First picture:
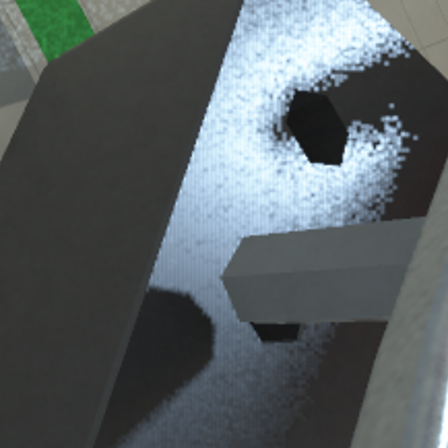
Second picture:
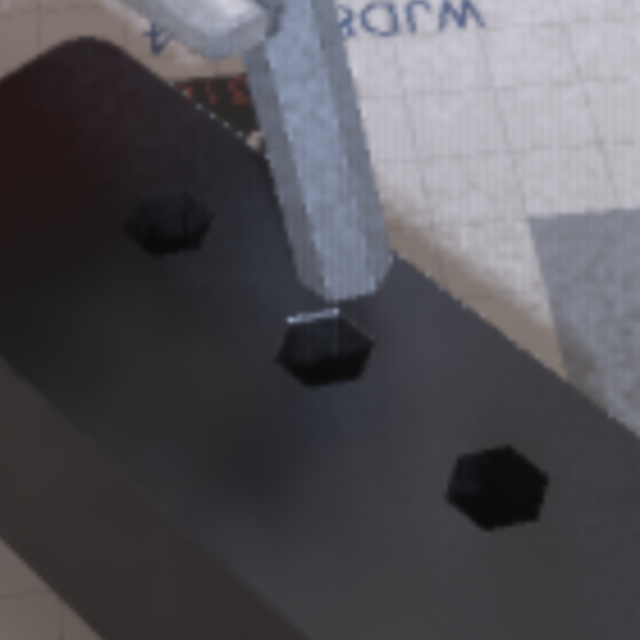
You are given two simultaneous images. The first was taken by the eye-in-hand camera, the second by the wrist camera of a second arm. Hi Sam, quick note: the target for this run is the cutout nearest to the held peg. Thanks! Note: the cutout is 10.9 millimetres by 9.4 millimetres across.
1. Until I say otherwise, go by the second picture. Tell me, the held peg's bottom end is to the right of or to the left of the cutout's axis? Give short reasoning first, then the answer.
Tip at [347, 275], cutout at [323, 348]
Gap along the axis ≈ 5.0 mm
Pushed straight in, it lands at [347, 304]
Its miss has a component of 24.0 px to the right
Scale that way ≈ 9.15 px/mm
Offset = 24.0 / 9.15 = 2.6 mm
Answer: right
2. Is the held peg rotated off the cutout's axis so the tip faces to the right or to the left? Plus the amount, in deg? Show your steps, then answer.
Tip at [347, 275]
30 mm back along its center line: [292, 45]
If it were straight, that would be at [347, 73]
The difference has a component of 55.4 px to the left
At about 10.18 px/mm, that's 55.4 / 10.18 = 5.4 mm
Its tail end leans asin(5.4 / 30) = 10° that way, so its tip points to the right
Answer: 10° right
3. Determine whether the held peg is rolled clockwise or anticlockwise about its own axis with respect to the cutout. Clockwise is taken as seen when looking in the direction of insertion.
clockwise
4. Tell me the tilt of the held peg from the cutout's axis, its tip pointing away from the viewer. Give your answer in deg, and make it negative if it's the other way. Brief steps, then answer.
If it were straight, the held peg would be seen about 41° from end-on
It's seen about 52° from end-on
Its tail end leans 52 - 41 = 11° away from the viewer, so its tip points toward the viewer
Answer: -11
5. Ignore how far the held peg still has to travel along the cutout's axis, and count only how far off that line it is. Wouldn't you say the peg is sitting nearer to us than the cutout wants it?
No
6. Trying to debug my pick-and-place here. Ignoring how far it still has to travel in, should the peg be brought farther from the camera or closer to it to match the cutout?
Closer
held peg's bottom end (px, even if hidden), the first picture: [258, 280]
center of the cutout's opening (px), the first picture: [274, 299]
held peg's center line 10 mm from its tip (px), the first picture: [320, 276]
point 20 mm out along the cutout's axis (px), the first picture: [407, 250]
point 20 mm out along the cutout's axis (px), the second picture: [322, 223]
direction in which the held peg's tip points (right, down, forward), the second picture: [0.21, 0.75, 0.62]
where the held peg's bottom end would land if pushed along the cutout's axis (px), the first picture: [227, 293]
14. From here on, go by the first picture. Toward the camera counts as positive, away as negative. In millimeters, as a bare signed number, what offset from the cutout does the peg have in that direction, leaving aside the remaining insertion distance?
6.3
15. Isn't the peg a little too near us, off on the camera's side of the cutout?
Yes
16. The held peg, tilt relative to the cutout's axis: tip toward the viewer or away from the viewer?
away
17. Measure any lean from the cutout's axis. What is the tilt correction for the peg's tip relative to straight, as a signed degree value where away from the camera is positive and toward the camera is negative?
-10°
